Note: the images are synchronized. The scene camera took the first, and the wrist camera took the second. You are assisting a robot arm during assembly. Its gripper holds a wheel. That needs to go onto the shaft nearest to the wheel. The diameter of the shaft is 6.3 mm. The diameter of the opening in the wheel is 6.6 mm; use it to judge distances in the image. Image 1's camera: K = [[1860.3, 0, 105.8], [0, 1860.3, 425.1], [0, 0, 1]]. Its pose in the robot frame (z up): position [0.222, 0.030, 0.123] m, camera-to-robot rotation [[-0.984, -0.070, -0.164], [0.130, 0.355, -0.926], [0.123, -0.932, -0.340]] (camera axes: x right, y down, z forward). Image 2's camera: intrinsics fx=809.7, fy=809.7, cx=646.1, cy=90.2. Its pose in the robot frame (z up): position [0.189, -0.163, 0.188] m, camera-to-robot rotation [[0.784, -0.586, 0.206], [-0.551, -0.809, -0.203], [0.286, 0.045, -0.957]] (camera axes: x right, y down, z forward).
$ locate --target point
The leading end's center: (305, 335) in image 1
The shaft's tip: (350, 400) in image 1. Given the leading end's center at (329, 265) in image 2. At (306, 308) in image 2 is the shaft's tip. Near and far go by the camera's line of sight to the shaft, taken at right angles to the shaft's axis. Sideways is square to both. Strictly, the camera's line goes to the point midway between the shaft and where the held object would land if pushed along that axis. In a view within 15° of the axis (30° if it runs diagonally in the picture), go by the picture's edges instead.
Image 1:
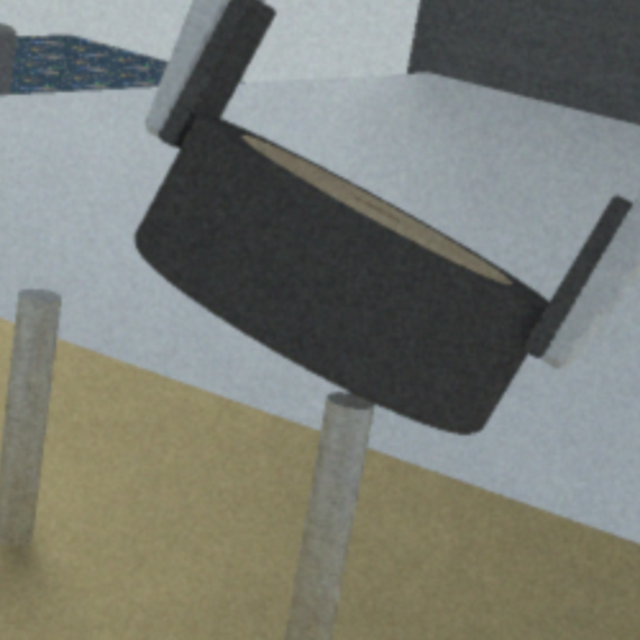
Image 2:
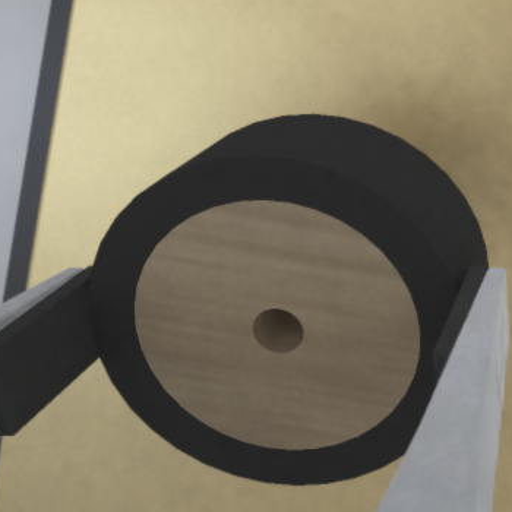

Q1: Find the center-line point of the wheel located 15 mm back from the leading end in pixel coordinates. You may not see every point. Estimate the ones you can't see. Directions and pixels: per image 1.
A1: (366, 227)
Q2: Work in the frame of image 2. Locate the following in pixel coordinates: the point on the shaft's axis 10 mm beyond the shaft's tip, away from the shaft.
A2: (298, 328)
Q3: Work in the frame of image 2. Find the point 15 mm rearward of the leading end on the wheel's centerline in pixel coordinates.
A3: (286, 320)
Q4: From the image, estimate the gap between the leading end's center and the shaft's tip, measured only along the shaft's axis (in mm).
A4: 9.7 mm
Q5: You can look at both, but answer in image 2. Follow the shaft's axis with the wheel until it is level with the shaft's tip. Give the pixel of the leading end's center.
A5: (334, 250)
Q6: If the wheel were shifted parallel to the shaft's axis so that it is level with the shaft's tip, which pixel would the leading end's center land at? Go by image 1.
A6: (292, 409)
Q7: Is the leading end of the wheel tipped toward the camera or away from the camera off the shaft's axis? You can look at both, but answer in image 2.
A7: toward
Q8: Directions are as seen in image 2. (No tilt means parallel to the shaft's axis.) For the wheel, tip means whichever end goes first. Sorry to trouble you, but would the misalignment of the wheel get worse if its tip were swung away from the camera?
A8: No
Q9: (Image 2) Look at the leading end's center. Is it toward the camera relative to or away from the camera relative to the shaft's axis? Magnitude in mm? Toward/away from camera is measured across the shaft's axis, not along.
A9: toward, 10.0 mm
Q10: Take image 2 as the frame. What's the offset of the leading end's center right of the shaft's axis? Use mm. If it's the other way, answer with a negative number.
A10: 1.0
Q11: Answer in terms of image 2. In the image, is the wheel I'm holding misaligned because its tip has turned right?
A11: Yes
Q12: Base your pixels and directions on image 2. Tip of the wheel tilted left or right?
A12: Right
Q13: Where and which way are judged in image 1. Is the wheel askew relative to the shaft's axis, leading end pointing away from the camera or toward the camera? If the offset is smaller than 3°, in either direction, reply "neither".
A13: toward
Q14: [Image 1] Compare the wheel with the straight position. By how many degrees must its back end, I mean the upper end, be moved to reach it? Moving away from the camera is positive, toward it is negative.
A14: -8°
